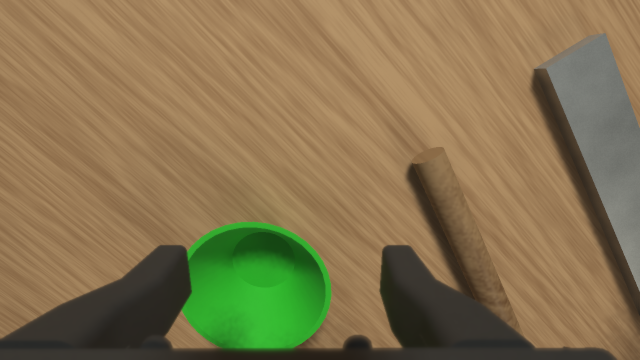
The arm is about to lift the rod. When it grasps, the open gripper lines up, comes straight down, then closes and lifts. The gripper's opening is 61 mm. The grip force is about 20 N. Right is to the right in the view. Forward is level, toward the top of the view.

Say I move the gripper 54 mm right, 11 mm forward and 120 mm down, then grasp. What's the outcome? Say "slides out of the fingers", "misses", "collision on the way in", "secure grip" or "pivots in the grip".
collision on the way in
